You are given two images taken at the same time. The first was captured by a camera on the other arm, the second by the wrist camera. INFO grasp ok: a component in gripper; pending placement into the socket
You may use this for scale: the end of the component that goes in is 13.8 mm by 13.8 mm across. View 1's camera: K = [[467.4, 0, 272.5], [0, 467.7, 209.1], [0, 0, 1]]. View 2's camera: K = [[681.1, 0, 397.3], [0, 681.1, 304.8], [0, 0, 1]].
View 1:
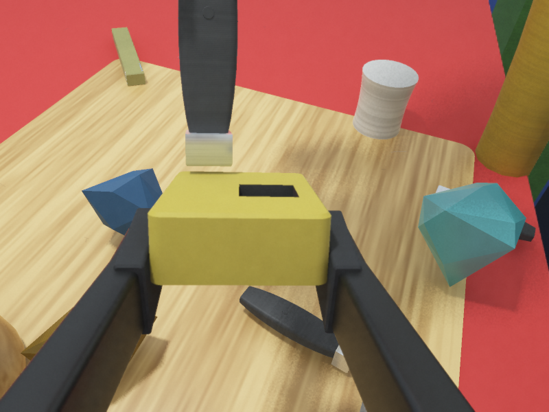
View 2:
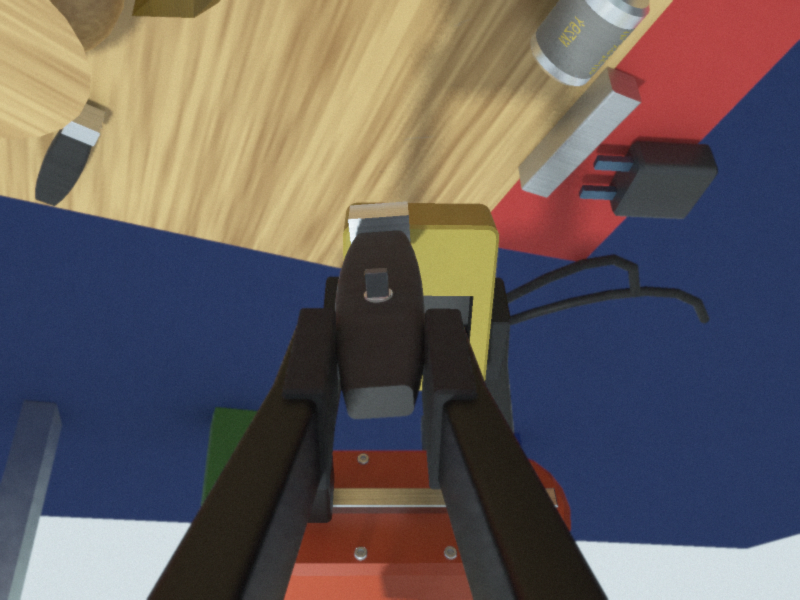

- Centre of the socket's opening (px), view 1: [267, 190]
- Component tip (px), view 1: [208, 162]
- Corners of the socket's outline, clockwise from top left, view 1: [239, 184], [293, 185], [299, 197], [238, 196]
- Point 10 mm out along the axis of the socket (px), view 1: [268, 151]
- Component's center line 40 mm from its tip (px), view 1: [208, 25]
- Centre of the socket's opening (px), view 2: [443, 320]
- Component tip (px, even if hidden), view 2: [381, 229]
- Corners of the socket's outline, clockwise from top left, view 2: [417, 295], [473, 296], [469, 343], [415, 343]
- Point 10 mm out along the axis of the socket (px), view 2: [446, 340]
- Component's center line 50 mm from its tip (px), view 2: [380, 337]
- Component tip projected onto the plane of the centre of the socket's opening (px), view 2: [381, 225]
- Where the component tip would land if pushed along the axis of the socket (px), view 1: [208, 170]

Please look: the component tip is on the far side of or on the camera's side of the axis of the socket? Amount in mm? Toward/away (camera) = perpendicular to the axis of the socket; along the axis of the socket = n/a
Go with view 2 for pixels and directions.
Camera's side, 28.9 mm

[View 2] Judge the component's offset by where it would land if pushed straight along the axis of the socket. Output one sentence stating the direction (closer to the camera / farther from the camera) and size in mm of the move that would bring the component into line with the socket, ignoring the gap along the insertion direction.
Move it 28.9 mm farther from the camera.

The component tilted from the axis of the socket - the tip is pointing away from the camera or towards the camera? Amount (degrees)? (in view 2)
0°

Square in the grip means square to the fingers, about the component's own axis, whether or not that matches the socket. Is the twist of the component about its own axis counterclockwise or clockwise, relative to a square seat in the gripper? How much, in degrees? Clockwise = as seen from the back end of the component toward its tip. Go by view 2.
Counterclockwise, 5°

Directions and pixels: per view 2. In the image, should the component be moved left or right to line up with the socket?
Right

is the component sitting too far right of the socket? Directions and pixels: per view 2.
no

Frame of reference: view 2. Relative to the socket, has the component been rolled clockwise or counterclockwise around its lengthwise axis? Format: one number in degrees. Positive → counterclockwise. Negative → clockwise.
5

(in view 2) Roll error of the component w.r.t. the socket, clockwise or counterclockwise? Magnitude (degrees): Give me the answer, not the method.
Counterclockwise, 5°
